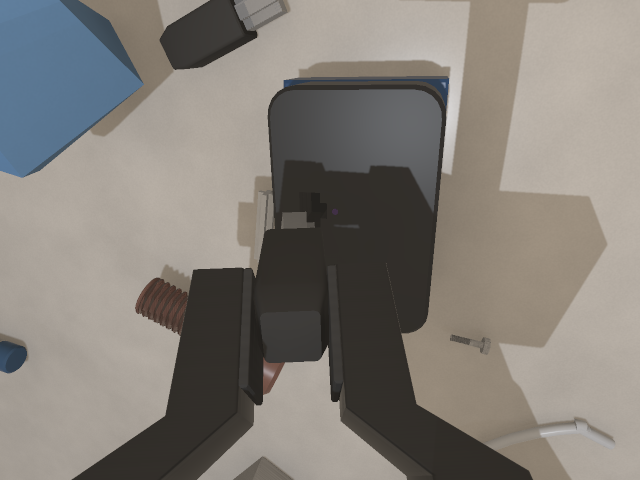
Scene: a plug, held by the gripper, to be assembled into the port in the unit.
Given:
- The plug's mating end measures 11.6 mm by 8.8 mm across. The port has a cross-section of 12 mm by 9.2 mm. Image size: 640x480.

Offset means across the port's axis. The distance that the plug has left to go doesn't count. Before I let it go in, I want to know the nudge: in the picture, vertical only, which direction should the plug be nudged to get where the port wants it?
Down
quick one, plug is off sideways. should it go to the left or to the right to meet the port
to the left
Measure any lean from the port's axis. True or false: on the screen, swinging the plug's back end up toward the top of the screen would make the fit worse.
False
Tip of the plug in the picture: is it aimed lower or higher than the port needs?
higher
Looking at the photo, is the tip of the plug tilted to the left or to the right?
To the left.
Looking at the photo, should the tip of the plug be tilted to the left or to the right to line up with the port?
To the right.
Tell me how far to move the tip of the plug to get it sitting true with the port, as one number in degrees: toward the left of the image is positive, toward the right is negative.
-16°
